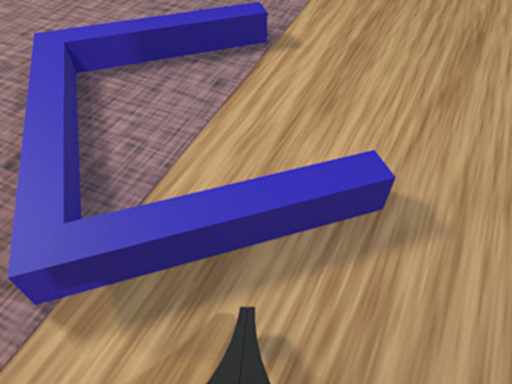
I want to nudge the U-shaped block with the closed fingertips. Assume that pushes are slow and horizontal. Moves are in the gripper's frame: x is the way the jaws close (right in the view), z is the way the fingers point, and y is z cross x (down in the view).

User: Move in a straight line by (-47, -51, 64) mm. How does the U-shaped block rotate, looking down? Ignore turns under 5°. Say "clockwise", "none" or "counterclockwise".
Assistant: none

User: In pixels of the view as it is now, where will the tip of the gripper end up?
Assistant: (155, 146)

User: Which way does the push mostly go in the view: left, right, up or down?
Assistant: up
